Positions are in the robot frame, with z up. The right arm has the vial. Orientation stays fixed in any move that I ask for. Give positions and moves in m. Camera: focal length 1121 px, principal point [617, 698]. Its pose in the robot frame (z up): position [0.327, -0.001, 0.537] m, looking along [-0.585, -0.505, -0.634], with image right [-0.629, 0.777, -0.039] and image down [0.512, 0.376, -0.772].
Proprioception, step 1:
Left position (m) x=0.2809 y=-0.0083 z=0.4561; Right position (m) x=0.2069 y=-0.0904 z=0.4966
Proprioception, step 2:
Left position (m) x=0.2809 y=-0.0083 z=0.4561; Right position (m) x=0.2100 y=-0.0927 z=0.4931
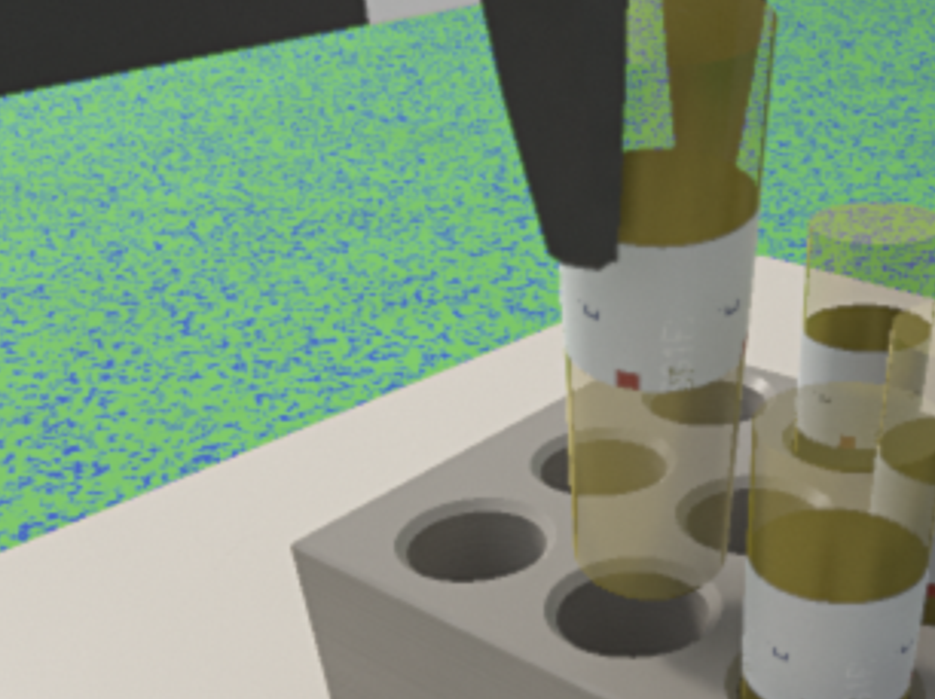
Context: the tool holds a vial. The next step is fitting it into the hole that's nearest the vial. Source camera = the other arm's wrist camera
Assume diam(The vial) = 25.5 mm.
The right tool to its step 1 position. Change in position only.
x=-0.0031 y=0.0023 z=0.0035
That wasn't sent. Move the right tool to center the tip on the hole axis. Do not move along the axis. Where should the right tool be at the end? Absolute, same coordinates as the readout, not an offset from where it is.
x=0.2123 y=-0.0951 z=0.4931
